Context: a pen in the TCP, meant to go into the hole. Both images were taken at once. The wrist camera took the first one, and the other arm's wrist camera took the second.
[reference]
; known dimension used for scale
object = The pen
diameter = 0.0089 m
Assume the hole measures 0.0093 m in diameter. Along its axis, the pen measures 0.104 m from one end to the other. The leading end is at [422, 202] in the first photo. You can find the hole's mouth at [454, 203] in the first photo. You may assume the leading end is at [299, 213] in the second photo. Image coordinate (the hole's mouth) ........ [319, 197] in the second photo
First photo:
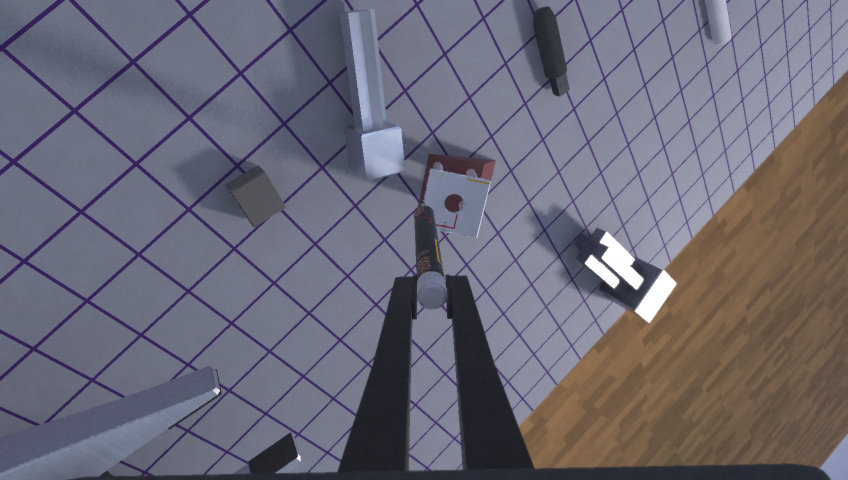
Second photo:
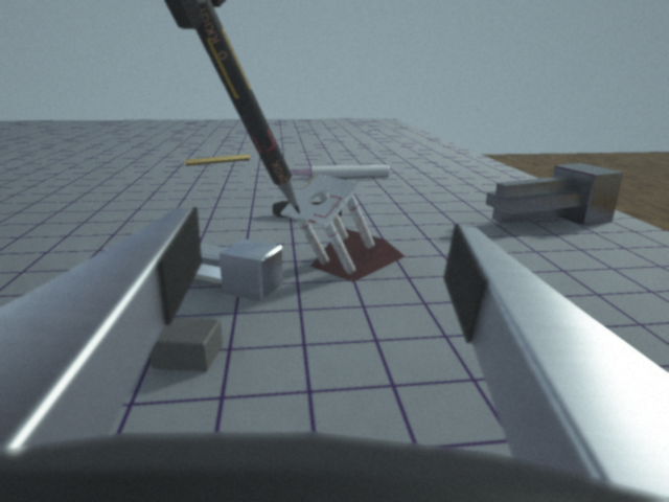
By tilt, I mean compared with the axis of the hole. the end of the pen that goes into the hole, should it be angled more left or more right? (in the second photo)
right

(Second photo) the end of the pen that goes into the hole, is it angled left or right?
left

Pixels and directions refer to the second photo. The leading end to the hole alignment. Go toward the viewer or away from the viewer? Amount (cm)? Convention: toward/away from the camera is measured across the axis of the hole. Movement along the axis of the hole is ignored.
Away, 0.95 cm

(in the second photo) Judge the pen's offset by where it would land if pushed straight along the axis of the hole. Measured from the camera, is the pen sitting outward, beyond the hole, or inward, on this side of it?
Inward

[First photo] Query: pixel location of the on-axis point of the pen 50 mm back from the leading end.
[426, 237]

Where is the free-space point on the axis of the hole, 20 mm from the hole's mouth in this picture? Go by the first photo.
[456, 214]

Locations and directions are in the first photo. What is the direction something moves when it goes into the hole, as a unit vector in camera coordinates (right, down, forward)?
[0.00, -0.31, 0.95]

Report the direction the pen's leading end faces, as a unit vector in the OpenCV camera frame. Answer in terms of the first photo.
[-0.03, -0.33, 0.94]

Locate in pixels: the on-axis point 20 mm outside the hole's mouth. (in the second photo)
[303, 165]

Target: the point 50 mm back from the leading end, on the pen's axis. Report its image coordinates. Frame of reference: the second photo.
[253, 118]

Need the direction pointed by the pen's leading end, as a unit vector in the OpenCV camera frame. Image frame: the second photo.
[0.31, 0.68, 0.67]

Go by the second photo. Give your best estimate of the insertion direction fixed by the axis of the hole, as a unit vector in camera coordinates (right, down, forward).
[0.34, 0.66, 0.67]

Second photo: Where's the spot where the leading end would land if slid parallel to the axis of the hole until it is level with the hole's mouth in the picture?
[302, 219]

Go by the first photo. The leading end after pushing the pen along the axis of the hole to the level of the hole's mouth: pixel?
[423, 200]

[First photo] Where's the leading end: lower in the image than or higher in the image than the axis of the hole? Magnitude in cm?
Higher, 0.16 cm

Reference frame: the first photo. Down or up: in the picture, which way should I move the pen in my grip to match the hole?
down
